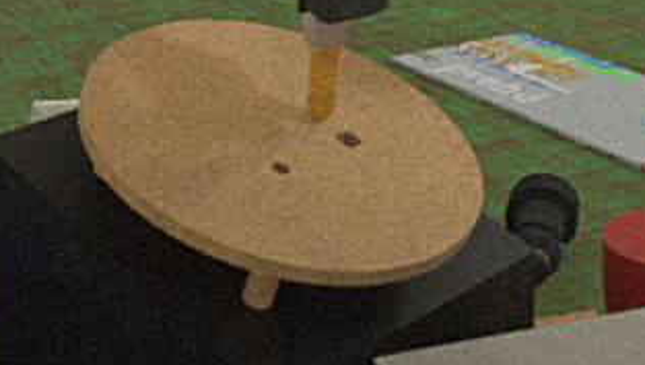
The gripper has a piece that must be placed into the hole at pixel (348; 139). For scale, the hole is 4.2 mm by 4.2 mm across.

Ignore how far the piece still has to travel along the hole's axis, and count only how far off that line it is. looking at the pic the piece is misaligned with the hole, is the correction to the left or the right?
to the right
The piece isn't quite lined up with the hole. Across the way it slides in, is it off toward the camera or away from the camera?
away
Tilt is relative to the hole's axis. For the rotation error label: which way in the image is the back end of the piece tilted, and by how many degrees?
Left, 13°
